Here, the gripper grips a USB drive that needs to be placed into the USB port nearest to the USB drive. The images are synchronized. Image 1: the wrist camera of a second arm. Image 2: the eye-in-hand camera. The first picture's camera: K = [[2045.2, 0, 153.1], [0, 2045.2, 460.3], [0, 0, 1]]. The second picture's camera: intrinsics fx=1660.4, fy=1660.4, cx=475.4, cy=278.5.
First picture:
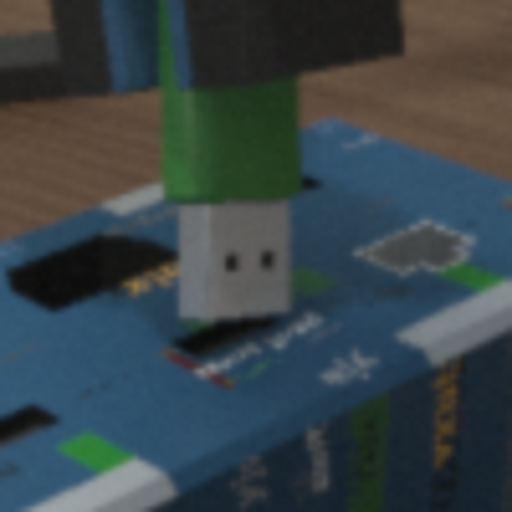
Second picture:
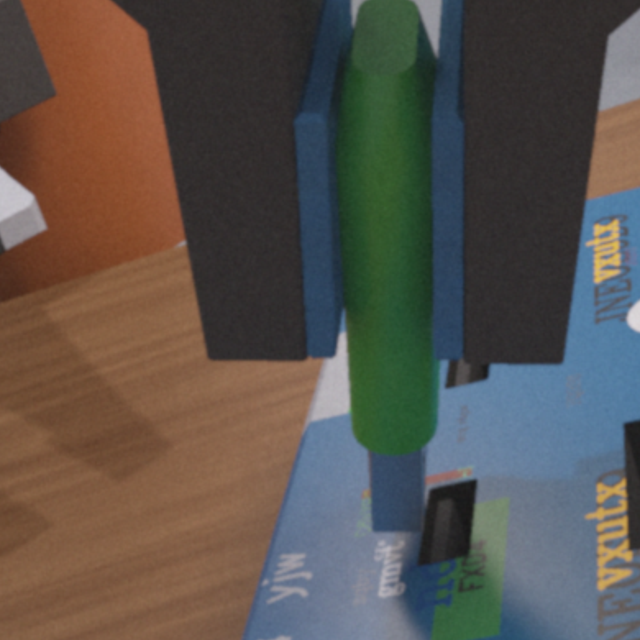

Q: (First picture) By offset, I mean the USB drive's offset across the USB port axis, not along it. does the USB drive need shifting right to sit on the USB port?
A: no
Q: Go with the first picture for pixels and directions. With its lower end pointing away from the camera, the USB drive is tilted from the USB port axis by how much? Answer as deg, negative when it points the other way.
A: -22.7
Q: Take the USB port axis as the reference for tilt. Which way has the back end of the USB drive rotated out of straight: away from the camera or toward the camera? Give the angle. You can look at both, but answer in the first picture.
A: Away from the camera, 22.7°
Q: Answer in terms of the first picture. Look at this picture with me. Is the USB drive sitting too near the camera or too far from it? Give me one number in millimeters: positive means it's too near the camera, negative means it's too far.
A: +3.7 mm
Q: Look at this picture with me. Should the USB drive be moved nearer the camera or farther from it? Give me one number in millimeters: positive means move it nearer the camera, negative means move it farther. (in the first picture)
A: -3.7 mm
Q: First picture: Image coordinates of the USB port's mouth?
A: [224, 332]
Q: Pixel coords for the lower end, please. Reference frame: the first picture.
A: [235, 316]
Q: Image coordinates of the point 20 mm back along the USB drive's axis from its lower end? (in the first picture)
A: [231, 121]
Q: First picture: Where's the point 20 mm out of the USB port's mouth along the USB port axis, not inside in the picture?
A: [225, 156]
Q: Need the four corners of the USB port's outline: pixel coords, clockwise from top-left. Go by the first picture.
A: [167, 343], [249, 307], [281, 321], [198, 359]
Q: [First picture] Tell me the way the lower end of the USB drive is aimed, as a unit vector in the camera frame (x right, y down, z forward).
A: [0.03, 0.99, 0.14]
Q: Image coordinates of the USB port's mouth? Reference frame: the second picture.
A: [448, 520]
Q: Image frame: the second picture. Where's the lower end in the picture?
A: [400, 482]
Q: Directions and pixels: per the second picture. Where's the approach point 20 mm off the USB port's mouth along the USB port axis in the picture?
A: [379, 327]
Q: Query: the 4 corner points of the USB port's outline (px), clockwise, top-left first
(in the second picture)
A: [428, 488], [478, 477], [469, 556], [416, 567]
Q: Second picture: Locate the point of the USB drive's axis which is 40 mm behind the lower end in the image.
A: [388, 113]
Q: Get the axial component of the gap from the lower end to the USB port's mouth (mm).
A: 3.8 mm
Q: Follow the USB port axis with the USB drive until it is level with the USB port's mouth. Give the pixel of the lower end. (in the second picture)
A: [413, 517]
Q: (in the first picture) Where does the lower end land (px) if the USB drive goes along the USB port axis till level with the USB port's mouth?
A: [235, 349]
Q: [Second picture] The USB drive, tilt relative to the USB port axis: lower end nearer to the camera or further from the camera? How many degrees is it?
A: Further, 19.2 degrees
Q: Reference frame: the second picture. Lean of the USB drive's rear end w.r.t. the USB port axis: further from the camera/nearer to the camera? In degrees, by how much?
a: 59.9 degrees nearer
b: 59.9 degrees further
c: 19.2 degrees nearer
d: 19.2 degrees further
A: c
